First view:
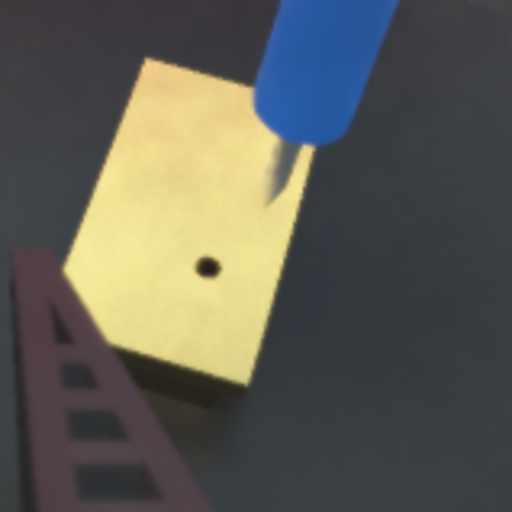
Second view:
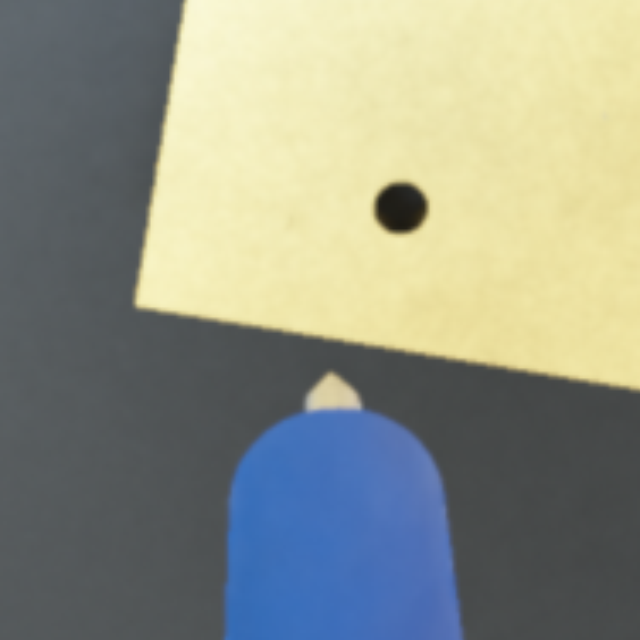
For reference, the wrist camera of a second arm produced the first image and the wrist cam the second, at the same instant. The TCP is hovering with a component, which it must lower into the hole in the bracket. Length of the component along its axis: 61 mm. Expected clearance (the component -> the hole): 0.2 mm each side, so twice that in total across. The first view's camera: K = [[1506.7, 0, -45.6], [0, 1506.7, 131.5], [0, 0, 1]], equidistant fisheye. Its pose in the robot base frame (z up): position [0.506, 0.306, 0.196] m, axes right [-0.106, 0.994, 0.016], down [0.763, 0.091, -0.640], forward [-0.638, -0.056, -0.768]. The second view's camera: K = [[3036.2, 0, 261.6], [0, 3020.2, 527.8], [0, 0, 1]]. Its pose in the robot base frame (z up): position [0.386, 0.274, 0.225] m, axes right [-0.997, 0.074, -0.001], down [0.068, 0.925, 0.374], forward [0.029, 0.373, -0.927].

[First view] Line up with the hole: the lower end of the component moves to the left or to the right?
left

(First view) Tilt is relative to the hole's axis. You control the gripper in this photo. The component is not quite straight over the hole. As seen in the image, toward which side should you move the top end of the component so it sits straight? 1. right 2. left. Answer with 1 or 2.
2

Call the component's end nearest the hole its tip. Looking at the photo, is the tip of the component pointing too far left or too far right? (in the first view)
It's pointing too far left.

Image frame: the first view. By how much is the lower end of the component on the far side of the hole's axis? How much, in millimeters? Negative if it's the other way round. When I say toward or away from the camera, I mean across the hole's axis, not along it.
-5

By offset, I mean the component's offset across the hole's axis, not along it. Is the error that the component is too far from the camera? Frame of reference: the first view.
No
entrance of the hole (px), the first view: [207, 267]
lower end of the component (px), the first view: [265, 205]
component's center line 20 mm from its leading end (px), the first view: [302, 105]
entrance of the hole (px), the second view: [400, 208]
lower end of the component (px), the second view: [330, 377]
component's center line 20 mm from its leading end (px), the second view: [336, 506]
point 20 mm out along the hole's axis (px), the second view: [413, 294]
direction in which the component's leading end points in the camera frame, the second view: [0.00, -0.42, 0.91]
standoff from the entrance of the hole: 23 mm
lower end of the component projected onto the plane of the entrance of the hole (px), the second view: [324, 271]
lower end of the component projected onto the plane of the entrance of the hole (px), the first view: [236, 302]
